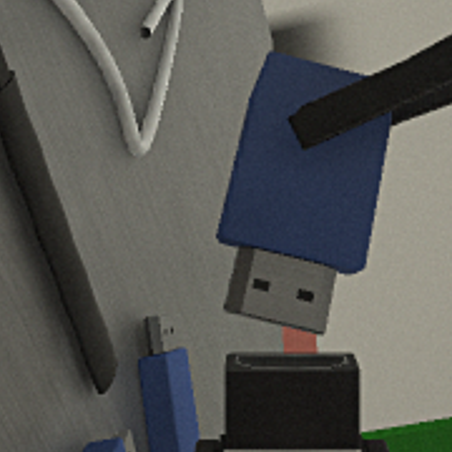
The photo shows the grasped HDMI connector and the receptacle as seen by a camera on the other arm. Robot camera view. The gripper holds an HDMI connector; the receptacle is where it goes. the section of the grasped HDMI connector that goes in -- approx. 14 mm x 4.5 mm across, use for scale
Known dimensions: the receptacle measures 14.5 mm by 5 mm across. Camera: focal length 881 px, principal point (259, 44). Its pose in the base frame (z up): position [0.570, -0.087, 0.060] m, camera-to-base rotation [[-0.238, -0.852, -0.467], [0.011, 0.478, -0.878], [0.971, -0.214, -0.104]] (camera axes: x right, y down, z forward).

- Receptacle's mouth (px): (291, 361)
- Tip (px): (274, 323)
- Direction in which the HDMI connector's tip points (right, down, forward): [-0.22, 0.91, -0.35]
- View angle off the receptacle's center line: 74.1°
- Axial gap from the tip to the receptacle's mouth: 5 mm
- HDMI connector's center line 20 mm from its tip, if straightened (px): (273, 174)
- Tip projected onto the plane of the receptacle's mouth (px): (274, 362)
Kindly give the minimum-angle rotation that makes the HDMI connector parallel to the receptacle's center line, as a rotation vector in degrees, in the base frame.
[3, 11, 18]
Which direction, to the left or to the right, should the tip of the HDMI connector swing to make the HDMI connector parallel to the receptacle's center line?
Right
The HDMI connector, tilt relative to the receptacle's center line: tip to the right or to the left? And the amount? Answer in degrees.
12.5° left
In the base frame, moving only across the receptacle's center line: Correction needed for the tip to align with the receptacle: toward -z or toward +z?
+z
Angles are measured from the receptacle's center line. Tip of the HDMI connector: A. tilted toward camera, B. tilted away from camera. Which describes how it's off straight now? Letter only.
A
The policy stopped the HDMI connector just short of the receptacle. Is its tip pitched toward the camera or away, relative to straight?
Its tip is pitched toward the camera.
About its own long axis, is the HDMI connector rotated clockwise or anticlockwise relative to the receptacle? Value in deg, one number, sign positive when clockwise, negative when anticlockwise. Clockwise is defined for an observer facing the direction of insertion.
-5.9
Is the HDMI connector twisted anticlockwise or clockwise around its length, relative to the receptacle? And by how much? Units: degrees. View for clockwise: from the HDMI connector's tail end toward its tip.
5.9° anticlockwise
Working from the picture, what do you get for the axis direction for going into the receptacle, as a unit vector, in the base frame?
[-0.82, 0.54, -0.20]
